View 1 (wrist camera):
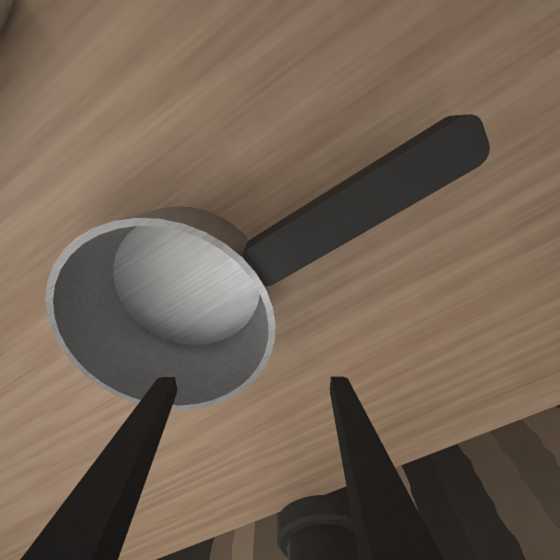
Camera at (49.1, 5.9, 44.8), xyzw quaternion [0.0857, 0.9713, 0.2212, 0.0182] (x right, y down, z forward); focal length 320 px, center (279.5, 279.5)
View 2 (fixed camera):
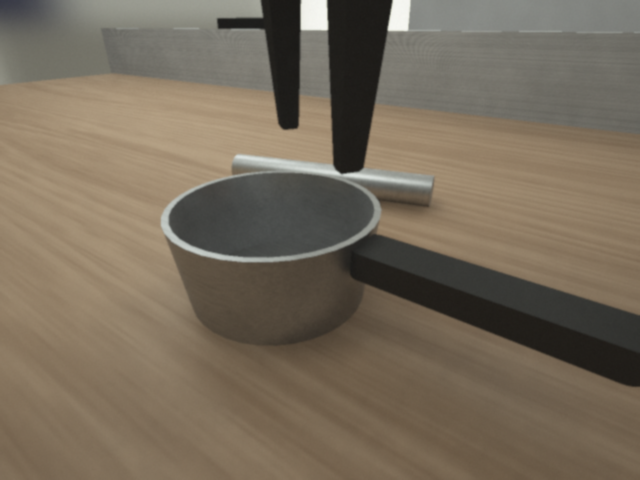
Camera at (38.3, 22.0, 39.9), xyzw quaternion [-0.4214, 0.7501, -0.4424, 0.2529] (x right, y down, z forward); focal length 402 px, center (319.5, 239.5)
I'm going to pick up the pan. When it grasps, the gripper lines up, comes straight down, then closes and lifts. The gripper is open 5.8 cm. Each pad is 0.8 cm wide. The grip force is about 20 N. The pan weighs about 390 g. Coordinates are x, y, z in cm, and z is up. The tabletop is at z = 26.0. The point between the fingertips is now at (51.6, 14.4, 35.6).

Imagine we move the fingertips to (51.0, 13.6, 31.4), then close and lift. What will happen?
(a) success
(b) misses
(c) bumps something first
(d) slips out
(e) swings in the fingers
b

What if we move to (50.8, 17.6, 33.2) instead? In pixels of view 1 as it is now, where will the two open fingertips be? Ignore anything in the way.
(226, 394) and (345, 394)

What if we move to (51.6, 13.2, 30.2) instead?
(199, 289) and (312, 288)
